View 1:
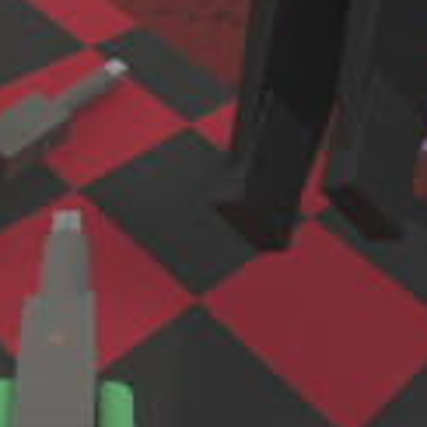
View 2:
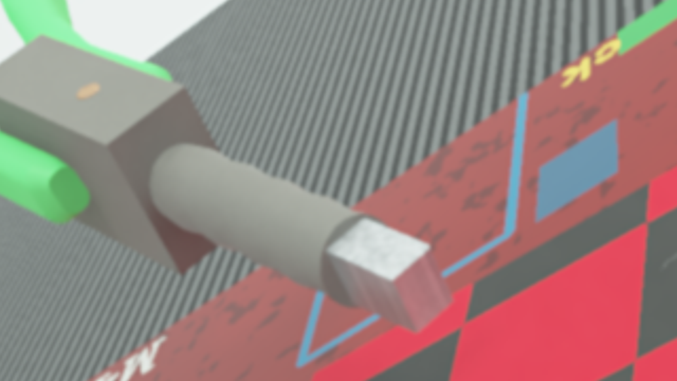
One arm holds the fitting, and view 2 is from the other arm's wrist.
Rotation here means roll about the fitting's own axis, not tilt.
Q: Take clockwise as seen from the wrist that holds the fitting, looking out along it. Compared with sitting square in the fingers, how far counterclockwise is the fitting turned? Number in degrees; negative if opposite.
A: 3.5

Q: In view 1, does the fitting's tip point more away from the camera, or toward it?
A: Away

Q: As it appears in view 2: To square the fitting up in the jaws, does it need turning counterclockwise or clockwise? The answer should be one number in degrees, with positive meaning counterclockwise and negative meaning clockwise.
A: 3.5
